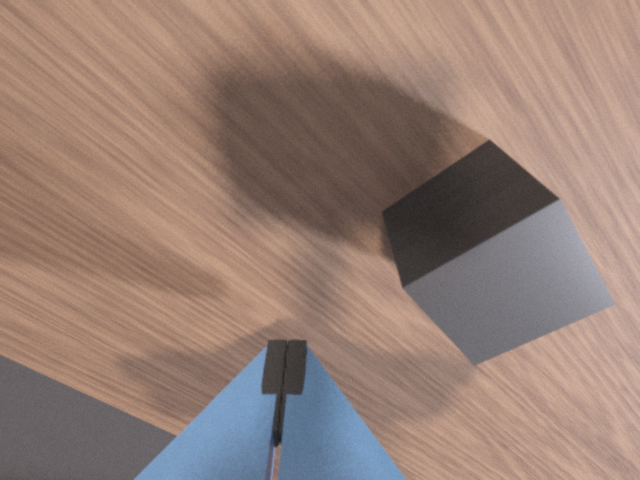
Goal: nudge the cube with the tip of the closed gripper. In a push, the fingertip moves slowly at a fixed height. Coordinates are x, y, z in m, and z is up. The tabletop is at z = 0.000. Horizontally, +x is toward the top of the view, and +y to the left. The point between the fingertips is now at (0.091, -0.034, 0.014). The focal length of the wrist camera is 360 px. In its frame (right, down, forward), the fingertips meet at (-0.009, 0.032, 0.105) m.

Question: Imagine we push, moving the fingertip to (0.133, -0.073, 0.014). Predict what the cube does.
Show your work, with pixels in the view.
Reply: The push goes from (288, 348) to (451, 228).
In the view, it goes mostly right.
The center of mass is at (482, 251).
The push's line passes above the center of mass.
Pushing right, above the center of mass, turns it clockwise.
Answer: It slides, and turns clockwise by about 20° (seen from above).

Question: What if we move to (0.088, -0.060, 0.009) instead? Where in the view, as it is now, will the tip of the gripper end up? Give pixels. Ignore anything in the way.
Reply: (374, 342)
